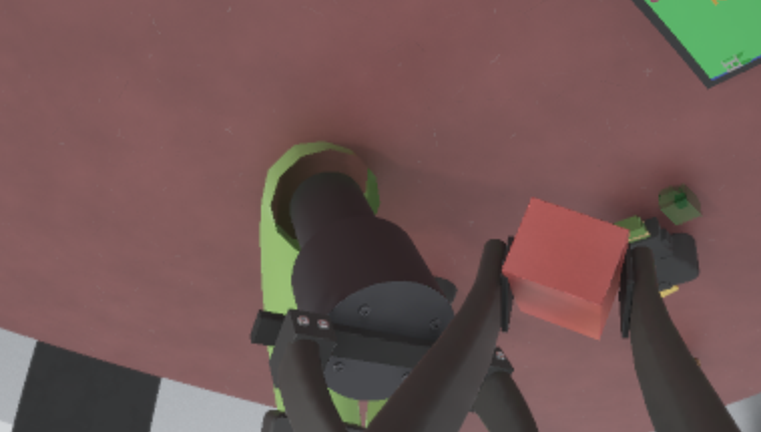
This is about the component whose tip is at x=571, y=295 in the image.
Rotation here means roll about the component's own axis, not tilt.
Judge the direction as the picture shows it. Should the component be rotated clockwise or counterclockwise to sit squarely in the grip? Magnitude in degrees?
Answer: 18° counterclockwise
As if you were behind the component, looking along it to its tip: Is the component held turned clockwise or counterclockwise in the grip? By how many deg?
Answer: 18° clockwise
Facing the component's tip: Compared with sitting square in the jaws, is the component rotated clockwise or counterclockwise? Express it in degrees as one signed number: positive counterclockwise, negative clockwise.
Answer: 18
